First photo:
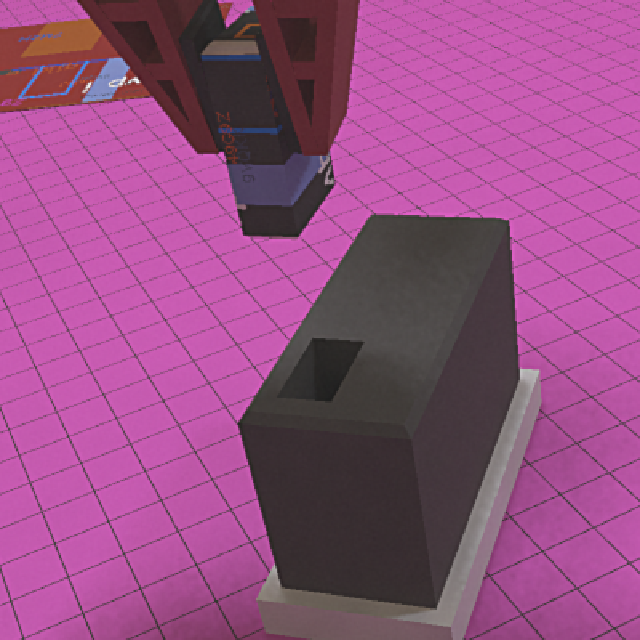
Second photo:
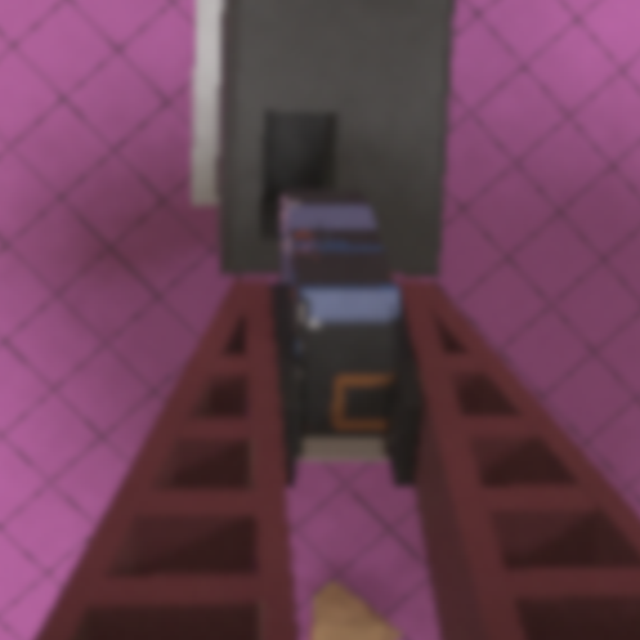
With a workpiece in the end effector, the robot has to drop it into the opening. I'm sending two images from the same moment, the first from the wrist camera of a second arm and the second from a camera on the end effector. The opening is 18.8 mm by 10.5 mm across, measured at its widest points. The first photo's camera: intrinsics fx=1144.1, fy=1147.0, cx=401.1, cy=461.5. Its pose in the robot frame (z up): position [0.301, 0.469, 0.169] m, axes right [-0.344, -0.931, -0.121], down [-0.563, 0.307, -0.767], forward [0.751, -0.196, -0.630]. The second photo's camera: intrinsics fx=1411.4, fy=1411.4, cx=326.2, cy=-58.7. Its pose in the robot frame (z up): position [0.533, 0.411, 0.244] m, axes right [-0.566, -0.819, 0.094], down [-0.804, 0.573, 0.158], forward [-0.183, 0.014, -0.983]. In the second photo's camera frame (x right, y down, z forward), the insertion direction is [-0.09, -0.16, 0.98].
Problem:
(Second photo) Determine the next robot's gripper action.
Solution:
It's lined up and straight, so push it straight in.
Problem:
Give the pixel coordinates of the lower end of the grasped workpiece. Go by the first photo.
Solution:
[291, 214]
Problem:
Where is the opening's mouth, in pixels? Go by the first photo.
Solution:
[321, 368]
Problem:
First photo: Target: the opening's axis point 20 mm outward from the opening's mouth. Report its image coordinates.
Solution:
[302, 272]
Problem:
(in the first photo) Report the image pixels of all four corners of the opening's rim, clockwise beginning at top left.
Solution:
[312, 337], [364, 341], [331, 401], [276, 397]
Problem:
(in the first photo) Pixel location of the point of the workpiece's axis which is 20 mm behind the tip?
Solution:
[267, 96]
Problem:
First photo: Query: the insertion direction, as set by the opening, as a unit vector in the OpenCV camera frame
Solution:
[0.12, 0.77, 0.63]
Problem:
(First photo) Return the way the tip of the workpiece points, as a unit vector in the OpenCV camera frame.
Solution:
[0.12, 0.77, 0.63]
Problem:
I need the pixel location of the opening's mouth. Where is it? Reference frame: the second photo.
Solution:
[298, 175]
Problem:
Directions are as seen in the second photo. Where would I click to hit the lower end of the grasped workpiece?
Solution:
[319, 260]
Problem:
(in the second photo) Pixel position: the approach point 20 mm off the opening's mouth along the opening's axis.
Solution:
[310, 226]
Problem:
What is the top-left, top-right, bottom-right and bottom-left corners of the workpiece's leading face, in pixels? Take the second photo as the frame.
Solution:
[289, 195], [354, 195], [348, 323], [284, 323]
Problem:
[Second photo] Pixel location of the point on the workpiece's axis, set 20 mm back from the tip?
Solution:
[336, 332]
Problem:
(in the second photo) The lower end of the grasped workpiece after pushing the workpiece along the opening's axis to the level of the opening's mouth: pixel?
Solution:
[299, 176]
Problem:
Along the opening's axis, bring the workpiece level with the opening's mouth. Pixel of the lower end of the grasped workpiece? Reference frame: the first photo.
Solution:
[322, 369]
